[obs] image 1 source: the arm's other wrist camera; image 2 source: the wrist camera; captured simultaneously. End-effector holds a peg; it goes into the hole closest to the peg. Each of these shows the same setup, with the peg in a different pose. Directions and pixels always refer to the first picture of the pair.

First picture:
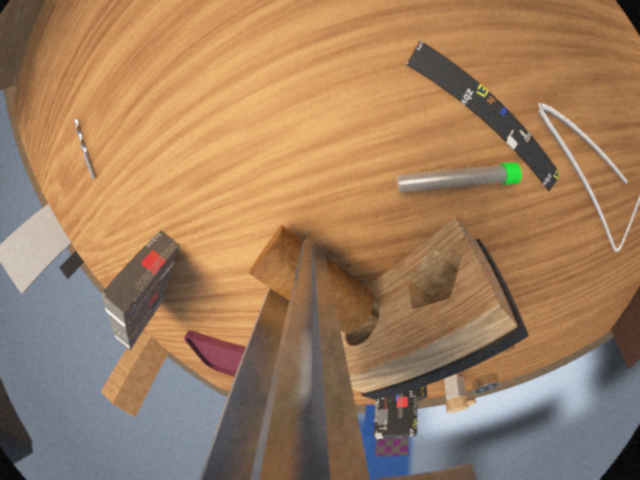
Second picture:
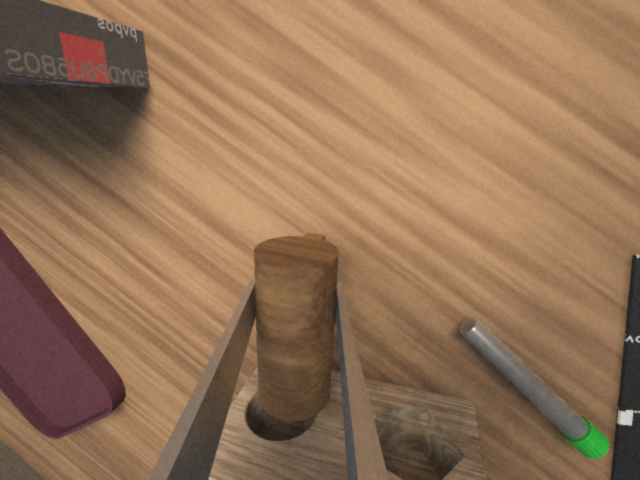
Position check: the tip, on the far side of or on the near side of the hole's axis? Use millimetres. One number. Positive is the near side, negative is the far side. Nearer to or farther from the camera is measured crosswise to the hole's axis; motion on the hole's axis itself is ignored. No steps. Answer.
3
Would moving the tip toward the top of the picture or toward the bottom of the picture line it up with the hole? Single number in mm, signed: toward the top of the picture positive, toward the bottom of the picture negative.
-5
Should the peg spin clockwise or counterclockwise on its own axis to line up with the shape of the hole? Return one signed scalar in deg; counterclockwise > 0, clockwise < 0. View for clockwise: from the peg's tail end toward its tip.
3.1
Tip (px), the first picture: (355, 310)
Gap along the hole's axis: 10 mm

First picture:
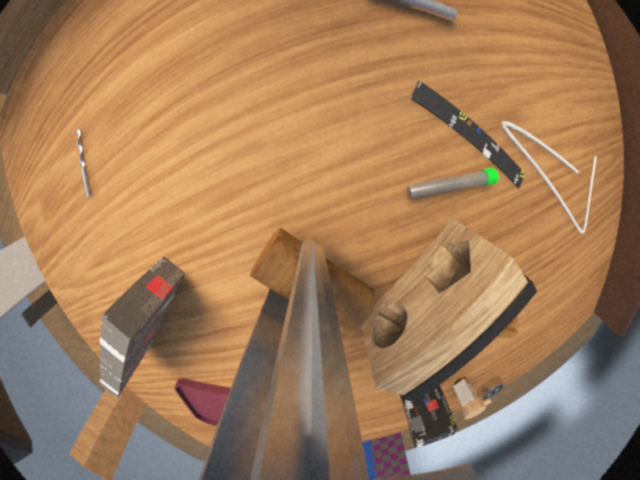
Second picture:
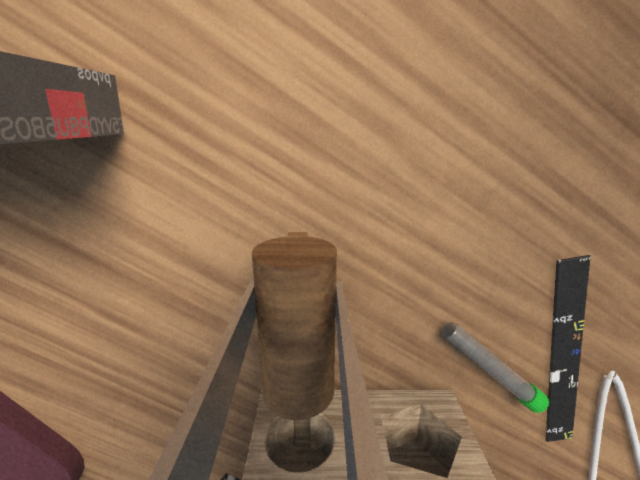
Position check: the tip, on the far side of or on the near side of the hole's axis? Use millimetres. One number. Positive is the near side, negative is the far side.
0
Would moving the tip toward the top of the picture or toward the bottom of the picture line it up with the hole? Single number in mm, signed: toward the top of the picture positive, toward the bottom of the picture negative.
0
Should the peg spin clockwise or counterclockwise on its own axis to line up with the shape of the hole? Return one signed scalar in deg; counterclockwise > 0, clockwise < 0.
0.0
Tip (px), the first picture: (357, 308)
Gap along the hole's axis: 29 mm

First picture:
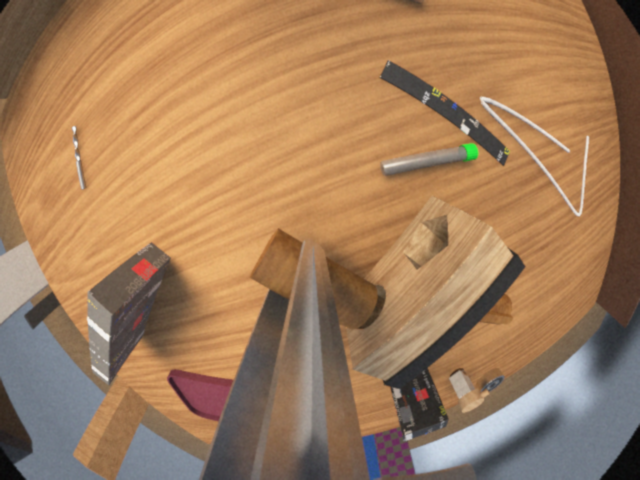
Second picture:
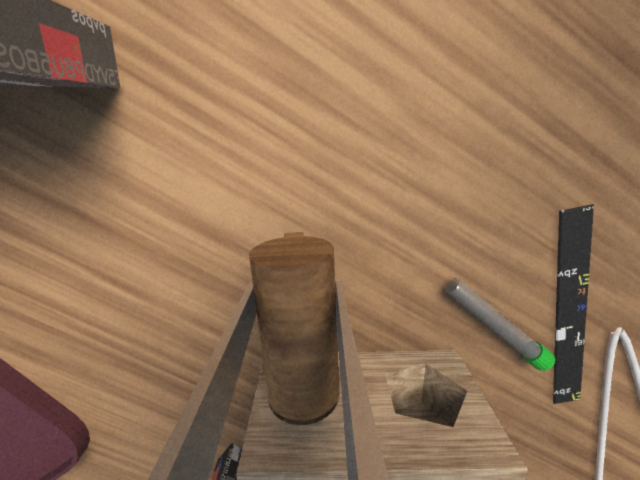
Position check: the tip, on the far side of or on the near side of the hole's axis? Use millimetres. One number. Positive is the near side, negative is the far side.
6
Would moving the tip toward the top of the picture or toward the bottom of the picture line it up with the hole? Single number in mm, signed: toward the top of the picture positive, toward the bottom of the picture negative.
2
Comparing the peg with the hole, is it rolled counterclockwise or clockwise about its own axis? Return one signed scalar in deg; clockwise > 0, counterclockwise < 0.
-2.3
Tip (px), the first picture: (360, 305)
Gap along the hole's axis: 9 mm

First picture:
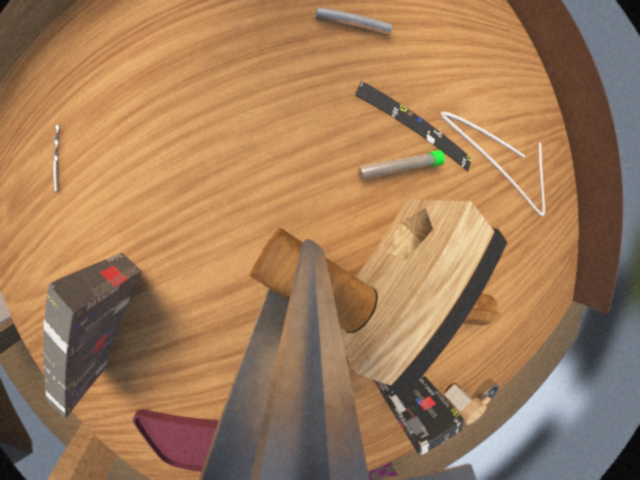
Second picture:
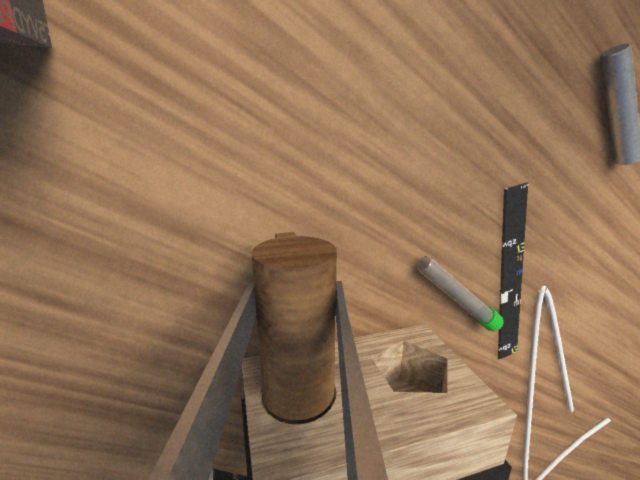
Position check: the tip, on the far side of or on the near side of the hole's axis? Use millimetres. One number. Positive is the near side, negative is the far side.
0
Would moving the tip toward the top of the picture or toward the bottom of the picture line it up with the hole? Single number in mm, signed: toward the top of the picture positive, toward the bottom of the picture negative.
0
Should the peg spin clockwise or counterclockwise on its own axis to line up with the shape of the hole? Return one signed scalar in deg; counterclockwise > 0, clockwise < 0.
0.0
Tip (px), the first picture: (357, 308)
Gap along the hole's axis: 1 mm

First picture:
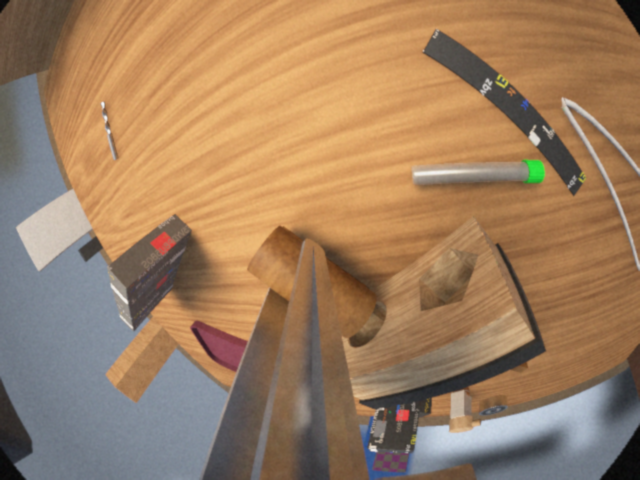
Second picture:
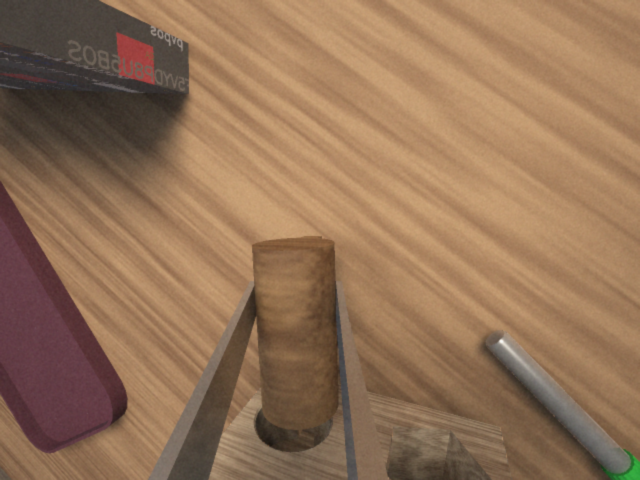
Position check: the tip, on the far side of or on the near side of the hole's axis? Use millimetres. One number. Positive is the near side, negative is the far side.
3
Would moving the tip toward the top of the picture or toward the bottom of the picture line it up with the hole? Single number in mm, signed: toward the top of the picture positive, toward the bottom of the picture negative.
-2
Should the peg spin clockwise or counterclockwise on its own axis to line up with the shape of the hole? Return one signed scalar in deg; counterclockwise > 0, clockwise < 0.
0.6
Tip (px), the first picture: (358, 314)
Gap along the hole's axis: 10 mm

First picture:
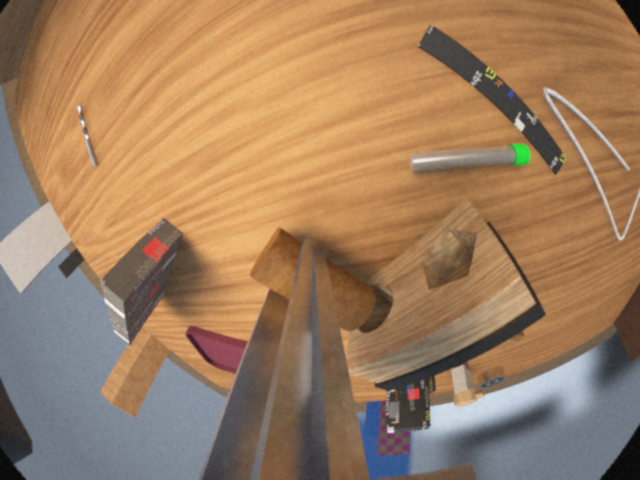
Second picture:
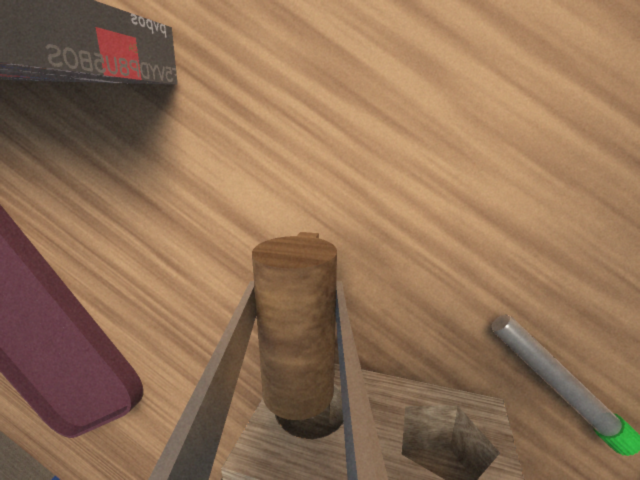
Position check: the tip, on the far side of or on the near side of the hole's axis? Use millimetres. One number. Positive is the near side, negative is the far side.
-3
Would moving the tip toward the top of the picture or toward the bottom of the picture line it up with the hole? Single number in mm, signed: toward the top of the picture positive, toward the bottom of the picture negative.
5
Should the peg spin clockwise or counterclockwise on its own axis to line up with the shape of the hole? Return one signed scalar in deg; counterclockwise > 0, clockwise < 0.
-3.4
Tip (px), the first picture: (357, 308)
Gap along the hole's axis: 8 mm
